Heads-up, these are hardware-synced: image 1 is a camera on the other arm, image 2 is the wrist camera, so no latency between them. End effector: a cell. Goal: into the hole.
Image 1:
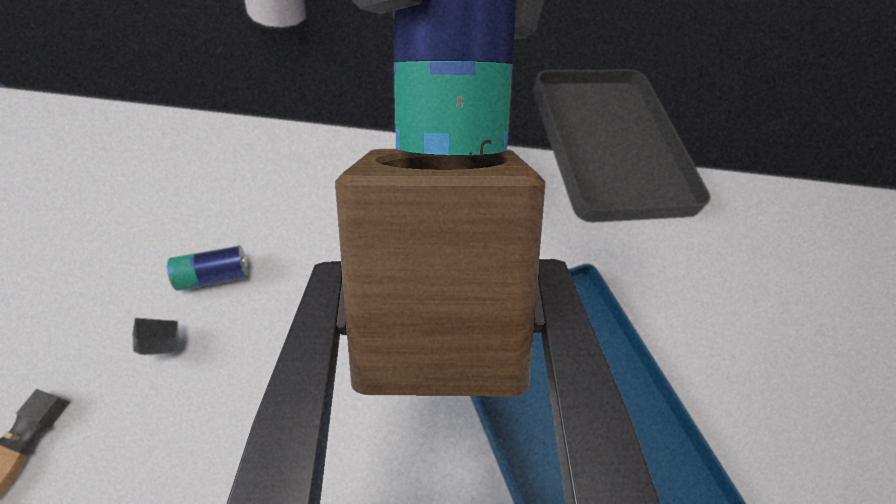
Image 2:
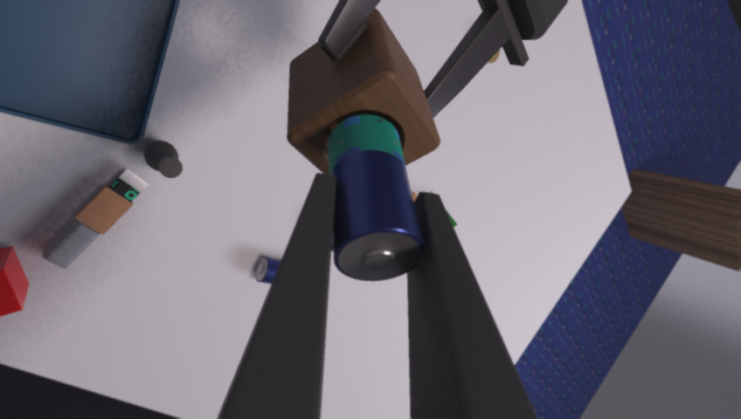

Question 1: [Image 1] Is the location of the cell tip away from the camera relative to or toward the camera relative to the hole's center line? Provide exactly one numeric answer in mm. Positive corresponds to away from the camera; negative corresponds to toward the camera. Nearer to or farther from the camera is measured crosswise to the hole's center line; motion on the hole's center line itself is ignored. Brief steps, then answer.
Image 1: tip at [451, 149], hole at [441, 158]
Image 2: tip at [363, 143], hole at [363, 144]
Let g be the gap along the axis, d the offset away from image 1's camera, and s the offset to the right in image 1
s ≈ 2.2 mm
In image 1 it looks 2.2 mm out along the axis: 0.99 g + 0.14 d = 2.2
In image 2 it looks 0.1 mm across the axis (right is positive): -0.89 d - 0.45 s = 0.1
Solving: g = 2.4 mm, d = -1.2 mm
=> -1.2

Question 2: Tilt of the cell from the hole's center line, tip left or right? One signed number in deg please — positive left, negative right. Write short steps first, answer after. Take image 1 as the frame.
Tip at [451, 149]
20 mm back along its center line: [453, 56]
If it were straight, that would be at [452, 56]
The difference has a component of 1.2 px right
At about 4.55 px/mm, that's 1.2 / 4.55 = 0.3 mm
Its rear end leans asin(0.3 / 20) = 1° that way, so its tip points left
=> 1

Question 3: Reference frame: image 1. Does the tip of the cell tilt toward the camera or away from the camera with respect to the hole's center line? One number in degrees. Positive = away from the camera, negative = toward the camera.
0

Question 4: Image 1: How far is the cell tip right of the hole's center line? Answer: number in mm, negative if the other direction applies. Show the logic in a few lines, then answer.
Tip at [451, 149], hole at [441, 158]
Gap along the axis ≈ 2.4 mm
Pushed straight in, it lands at [451, 159]
Its miss has a component of 9.2 px right
Scale that way ≈ 4.2 px/mm
Offset = 9.2 / 4.2 = 2.2 mm
=> 2.2

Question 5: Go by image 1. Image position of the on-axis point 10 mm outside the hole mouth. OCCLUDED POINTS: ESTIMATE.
[441, 115]

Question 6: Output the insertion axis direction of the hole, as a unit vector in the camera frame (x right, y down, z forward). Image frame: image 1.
[0.00, 0.94, 0.34]

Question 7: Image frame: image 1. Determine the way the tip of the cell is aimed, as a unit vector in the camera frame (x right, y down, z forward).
[-0.01, 0.94, 0.34]

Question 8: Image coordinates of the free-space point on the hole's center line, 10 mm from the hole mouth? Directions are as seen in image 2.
[366, 163]

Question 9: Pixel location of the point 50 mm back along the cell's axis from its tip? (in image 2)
[379, 258]

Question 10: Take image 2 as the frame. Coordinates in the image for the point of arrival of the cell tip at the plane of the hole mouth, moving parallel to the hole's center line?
[362, 139]

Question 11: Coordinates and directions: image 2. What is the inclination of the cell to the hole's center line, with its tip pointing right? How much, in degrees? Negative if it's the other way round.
0

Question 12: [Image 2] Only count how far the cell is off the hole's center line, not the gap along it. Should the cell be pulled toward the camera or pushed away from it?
pushed
